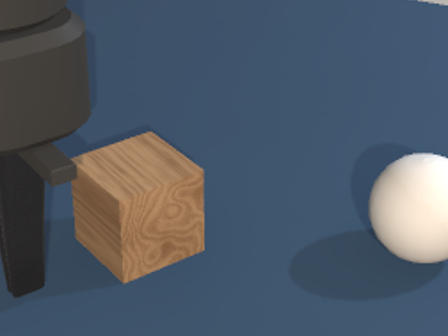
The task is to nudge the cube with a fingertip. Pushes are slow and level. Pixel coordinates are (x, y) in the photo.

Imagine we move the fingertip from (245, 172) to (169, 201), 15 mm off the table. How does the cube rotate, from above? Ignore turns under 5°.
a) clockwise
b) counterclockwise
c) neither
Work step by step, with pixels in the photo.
In the photo, it goes mostly left.
The center of mass is at (137, 205). Projected to the push's height, it's at (138, 213).
The push's line passes through the center of mass.
Pushing left, through the center of mass, slides it with almost no turn.
Answer: c
